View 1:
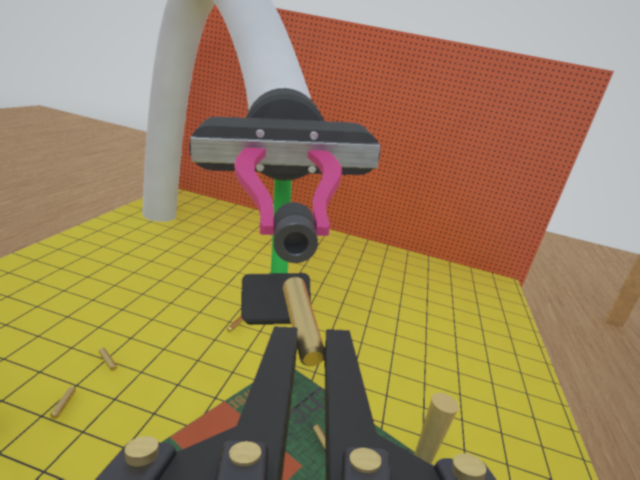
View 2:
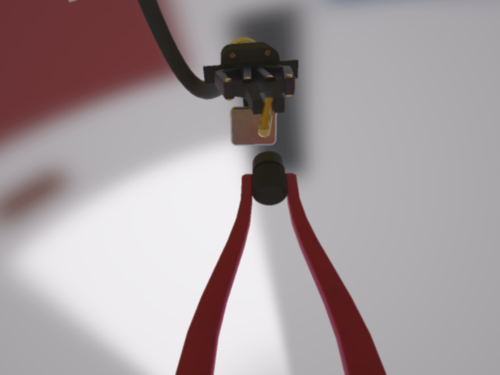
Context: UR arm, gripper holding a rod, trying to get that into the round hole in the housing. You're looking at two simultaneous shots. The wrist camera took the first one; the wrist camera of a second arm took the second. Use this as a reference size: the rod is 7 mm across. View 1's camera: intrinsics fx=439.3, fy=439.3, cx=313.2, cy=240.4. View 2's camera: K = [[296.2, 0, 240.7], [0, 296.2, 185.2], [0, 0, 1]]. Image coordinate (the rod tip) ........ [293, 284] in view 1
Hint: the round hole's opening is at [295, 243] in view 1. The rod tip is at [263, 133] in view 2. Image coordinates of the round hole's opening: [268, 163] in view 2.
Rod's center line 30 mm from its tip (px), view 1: [311, 352]
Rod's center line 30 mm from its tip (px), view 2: [268, 103]
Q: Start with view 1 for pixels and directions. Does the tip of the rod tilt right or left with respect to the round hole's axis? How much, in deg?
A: Left, 6°
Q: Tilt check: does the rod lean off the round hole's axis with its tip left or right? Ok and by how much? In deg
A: Left, 6°
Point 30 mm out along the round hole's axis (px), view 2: [266, 131]
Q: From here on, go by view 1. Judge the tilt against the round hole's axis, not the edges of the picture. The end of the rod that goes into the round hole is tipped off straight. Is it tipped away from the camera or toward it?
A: toward
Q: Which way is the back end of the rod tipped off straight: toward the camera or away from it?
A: The back end is tipped away from the camera.
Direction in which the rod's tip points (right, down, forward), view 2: [-0.15, 0.74, -0.65]
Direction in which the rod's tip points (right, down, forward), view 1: [-0.20, -0.50, 0.84]
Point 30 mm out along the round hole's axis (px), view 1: [300, 286]
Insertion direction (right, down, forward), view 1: [-0.08, -0.42, 0.90]
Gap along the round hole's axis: 0.024 m
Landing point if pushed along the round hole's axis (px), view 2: [265, 158]
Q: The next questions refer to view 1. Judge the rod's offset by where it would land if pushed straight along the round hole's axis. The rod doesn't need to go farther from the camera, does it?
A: No, it doesn't.
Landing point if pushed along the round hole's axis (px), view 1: [291, 251]
